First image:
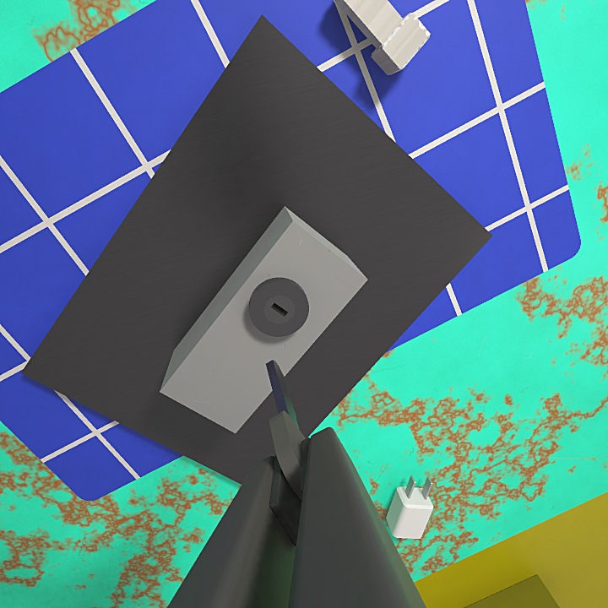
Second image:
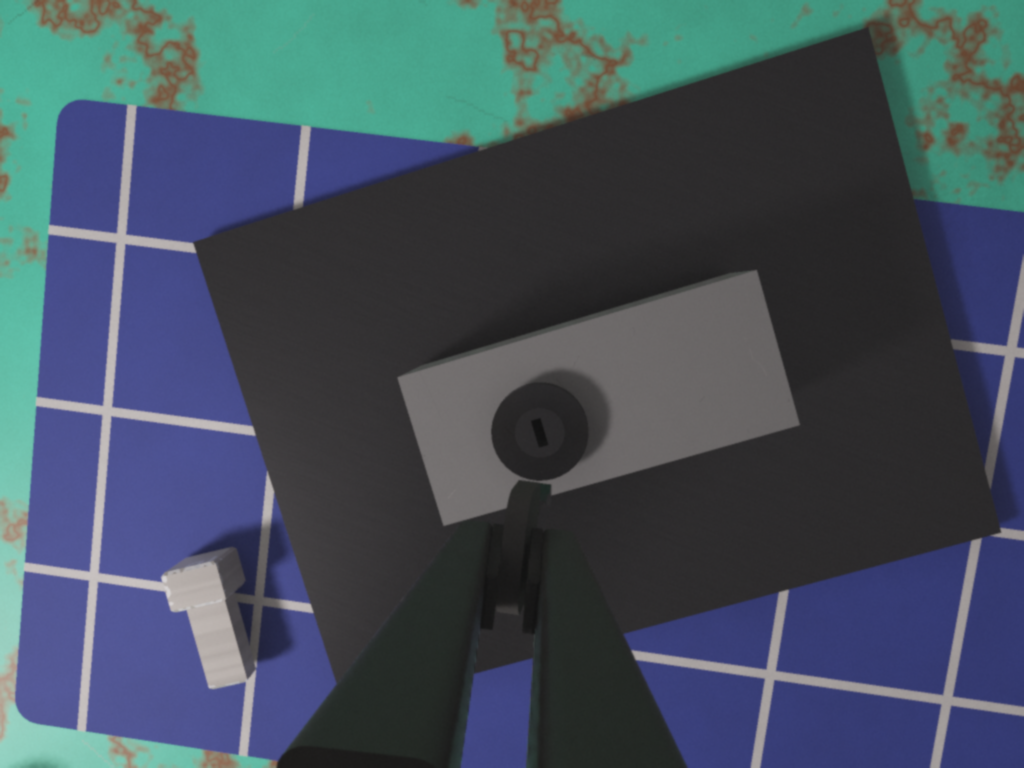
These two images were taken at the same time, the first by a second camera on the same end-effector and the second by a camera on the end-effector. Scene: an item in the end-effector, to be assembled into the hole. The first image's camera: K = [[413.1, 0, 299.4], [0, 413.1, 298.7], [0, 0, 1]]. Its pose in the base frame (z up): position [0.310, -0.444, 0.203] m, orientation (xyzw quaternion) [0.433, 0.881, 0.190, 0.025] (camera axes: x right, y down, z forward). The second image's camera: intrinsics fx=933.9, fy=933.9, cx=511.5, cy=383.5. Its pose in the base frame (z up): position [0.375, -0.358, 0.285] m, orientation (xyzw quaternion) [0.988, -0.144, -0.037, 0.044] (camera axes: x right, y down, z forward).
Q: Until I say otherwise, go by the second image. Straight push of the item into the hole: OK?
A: No. Swing the item's tail end 4° right and 2° toward the bottom of the picture, pivoting on its tip. Twist it 23° counterclockwise, as seen from its tail end. Shift the item 3 mm left and 6 mm toward the top of the picture. Then slide it straight in.
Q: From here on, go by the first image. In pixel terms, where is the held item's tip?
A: (273,365)
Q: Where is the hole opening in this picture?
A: (279,309)
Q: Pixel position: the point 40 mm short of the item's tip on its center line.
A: (299,452)
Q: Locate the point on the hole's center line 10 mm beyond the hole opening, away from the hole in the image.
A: (281,319)
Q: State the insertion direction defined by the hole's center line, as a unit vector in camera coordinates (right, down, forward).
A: [-0.12, -0.36, 0.93]
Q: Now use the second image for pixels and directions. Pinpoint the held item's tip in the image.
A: (545,497)
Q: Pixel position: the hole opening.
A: (539,432)
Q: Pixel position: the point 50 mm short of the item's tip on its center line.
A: (514,554)
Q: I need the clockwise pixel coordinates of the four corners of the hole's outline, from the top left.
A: (530,420), (540,417), (548,445), (538,447)
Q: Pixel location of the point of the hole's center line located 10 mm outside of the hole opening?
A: (538,438)
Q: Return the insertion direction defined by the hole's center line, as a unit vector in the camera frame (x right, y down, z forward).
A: [0.06, -0.10, 0.99]
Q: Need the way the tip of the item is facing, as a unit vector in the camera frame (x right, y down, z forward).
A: [0.13, -0.06, 0.99]
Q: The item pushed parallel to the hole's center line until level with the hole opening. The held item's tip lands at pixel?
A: (550,454)
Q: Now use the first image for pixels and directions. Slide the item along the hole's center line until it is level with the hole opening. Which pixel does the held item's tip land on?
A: (266,303)
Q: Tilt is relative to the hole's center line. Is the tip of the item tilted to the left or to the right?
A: The tip is tilted to the left.
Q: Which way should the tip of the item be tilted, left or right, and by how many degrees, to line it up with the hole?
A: Right, 5 degrees
